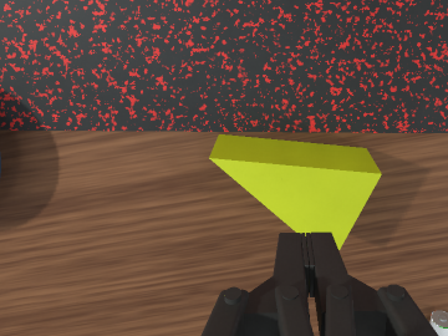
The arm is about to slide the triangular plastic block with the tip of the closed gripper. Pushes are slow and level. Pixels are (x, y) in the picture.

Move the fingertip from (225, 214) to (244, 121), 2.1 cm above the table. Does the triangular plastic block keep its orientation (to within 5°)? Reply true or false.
false
